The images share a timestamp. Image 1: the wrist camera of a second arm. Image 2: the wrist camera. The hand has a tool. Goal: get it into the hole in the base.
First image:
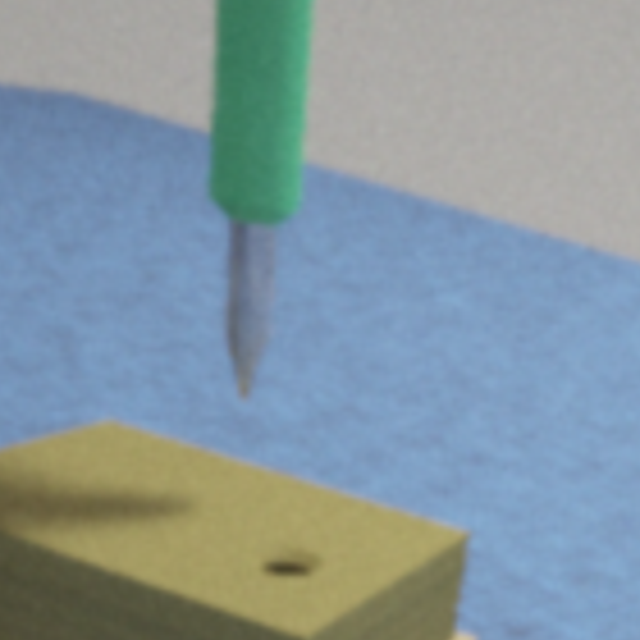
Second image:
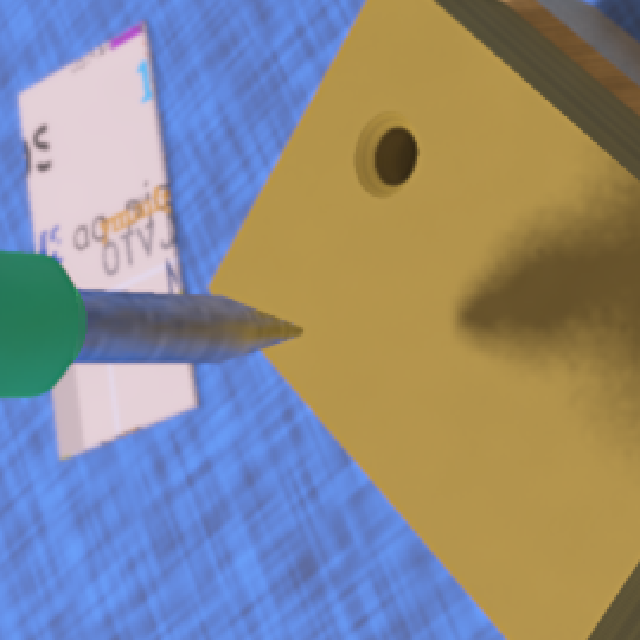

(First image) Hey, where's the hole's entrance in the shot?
(286, 561)
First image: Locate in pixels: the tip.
(243, 400)
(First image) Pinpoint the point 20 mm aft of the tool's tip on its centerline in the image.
(252, 240)
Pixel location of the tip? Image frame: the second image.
(299, 331)
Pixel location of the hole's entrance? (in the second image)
(385, 154)
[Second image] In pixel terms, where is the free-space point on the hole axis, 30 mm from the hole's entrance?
(108, 102)
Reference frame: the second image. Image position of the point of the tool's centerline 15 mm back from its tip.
(147, 327)
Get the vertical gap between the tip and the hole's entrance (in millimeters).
14.2
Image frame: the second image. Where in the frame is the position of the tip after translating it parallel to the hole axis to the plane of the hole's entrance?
(417, 336)
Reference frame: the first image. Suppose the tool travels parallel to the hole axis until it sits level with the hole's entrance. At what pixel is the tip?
(237, 503)
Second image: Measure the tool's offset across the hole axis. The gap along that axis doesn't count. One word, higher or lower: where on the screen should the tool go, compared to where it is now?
higher
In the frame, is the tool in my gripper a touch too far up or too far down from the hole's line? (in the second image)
down
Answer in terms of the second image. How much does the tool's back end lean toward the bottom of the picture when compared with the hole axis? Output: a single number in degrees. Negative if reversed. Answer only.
1
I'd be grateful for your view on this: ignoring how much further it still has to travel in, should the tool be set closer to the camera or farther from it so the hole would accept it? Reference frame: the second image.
farther
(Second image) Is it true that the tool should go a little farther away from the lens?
Yes
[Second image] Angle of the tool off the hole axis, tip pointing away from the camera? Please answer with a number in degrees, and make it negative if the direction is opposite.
0
